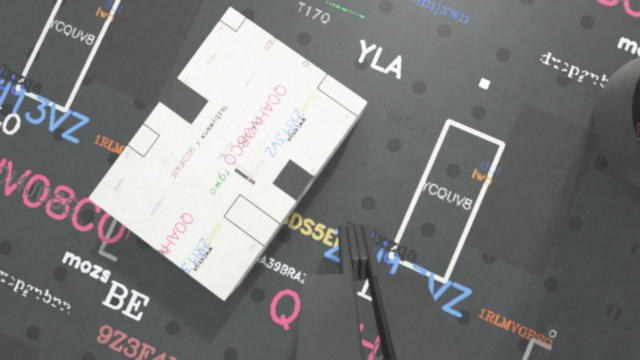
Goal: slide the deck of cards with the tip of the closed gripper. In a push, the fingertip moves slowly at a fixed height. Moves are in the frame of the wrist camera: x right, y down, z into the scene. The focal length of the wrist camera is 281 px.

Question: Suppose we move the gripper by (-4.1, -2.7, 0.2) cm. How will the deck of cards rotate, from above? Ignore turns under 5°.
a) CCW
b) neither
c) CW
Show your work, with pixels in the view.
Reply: The push goes from (353, 233) to (251, 164).
In the view, it goes mostly left.
The center of mass is at (235, 153).
The push's line passes through the center of mass.
Pushing left, through the center of mass, slides it with almost no turn.
Answer: b

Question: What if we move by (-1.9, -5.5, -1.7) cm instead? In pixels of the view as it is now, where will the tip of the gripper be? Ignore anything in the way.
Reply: (302, 80)
